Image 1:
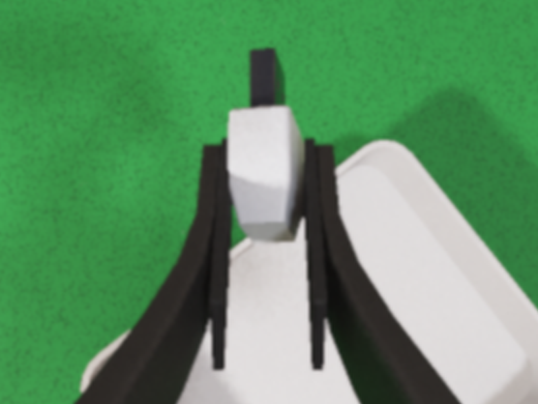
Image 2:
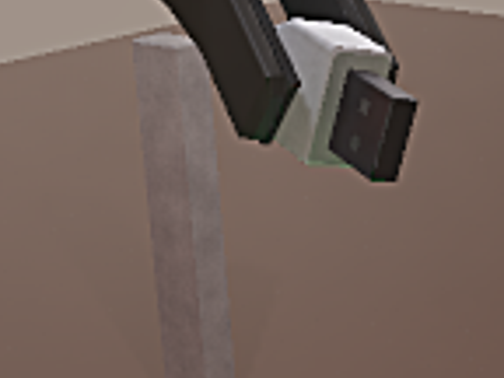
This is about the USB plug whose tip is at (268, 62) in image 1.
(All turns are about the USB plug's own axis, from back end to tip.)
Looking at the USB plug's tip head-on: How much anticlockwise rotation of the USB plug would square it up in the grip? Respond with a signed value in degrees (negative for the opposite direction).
10
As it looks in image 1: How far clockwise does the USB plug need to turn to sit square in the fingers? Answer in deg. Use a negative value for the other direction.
10
